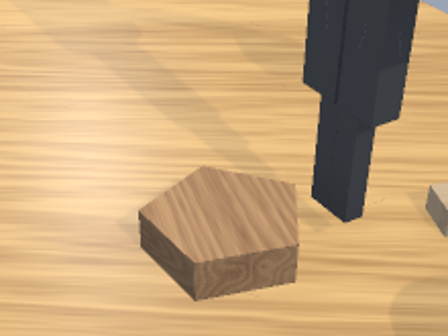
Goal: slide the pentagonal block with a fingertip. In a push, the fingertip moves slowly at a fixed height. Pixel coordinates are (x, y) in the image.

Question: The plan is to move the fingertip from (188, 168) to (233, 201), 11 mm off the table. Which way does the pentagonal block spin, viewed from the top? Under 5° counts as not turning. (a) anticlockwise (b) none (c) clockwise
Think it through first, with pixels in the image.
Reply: In the image, it goes mostly right.
The center of mass is at (225, 230).
The push's line passes above the center of mass.
Pushing right, above the center of mass, turns it clockwise.
Answer: c
